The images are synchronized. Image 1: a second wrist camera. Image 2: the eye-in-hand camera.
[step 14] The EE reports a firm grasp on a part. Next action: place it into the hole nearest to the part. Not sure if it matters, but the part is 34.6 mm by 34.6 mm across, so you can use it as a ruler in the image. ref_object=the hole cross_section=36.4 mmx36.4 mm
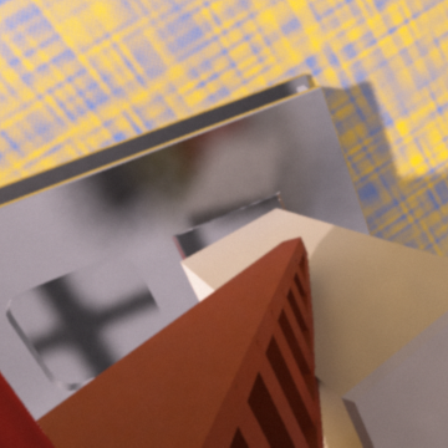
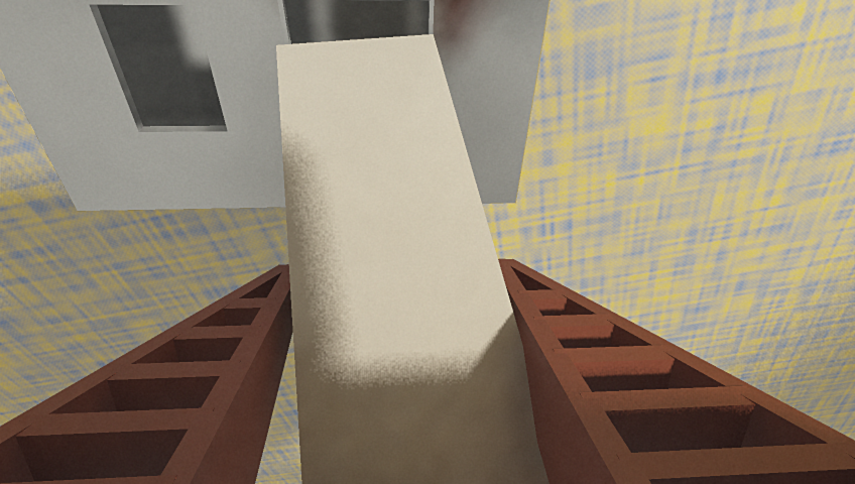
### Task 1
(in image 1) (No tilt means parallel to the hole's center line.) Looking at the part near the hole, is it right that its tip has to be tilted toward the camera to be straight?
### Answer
Yes

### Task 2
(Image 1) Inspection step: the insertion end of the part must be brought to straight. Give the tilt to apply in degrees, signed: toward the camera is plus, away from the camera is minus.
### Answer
11.5°

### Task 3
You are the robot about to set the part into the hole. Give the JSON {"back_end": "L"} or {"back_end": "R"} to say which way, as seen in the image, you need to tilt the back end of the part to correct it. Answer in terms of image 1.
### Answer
{"back_end": "L"}

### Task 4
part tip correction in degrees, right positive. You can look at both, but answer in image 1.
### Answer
17.1

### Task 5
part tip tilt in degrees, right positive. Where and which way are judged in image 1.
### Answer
-17.1
